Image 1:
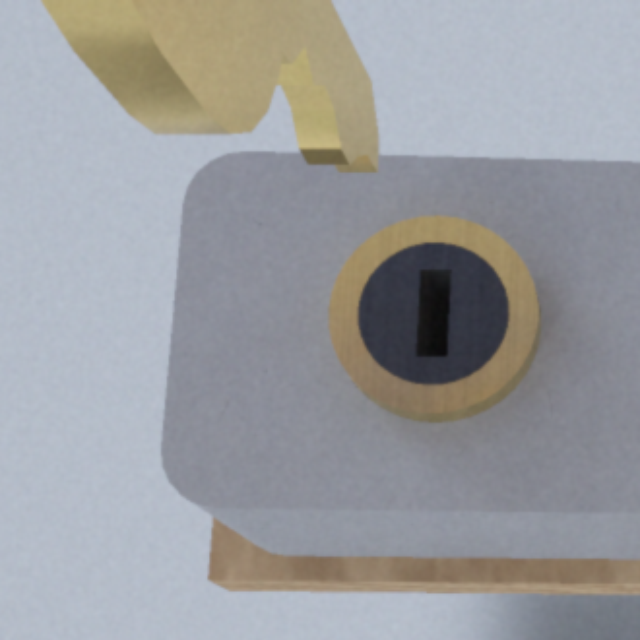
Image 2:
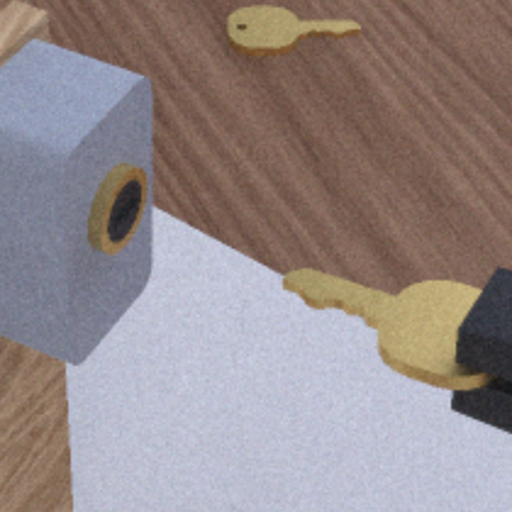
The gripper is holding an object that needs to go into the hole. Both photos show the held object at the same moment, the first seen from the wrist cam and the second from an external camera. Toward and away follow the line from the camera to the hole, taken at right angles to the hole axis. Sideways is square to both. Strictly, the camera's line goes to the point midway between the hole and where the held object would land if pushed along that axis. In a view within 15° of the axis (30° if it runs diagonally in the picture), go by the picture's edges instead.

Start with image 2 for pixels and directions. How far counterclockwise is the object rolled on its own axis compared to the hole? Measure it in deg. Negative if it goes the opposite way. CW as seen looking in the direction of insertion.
0
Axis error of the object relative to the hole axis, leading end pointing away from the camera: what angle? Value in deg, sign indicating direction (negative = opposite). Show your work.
If it were straight, the object would be seen about 72° from end-on
It's seen about 70° from end-on
Its rear end leans 72 - 70 = 2° towards the camera, so its leading end points away from the camera
=> 2
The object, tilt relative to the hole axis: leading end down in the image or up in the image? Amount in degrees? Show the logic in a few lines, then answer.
Leading end at (285, 280)
30 mm back along its center line: (416, 323)
If it were straight, that would be at (415, 329)
The difference has a component of 5.9 px up in the image
At about 4.9 px/mm, that's 5.9 / 4.9 = 1.2 mm
Its rear end leans asin(1.2 / 30) = 2° that way, so its leading end points down in the image
=> down, 2°
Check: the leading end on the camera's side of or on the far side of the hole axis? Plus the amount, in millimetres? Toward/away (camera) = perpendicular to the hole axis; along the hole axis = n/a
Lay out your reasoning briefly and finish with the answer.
Image 2: leading end at (285, 280), hole at (124, 211)
Image 1: leading end at (359, 156), hole at (433, 313)
Let g be the gap along the axis, d the offset away from image 2's camera, and s the offset downward in image 2
s ≈ 1.7 mm
In image 2 it looks 36.8 mm out along the axis: 0.92 g + 0.39 d = 36.8
In image 1 it looks -0.2 mm across the axis (right is positive): 0.94 d + 0.33 s = -0.2
Solving: g = 40.3 mm, d = -0.8 mm
=> camera's side, 0.8 mm
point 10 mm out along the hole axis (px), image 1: (417, 277)
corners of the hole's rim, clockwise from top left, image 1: (420, 269), (451, 270), (447, 357), (415, 356)
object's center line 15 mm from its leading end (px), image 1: (299, 52)
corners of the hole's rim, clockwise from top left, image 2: (134, 194), (135, 205), (114, 228), (114, 217)
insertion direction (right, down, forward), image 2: [-0.87, -0.36, 0.35]
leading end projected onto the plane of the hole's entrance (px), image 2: (120, 218)
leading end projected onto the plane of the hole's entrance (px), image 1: (439, 330)
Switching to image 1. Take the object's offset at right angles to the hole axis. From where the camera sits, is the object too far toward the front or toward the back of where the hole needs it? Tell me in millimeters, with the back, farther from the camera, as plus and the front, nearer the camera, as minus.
-1.9 mm
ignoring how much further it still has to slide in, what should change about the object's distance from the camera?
make it farther
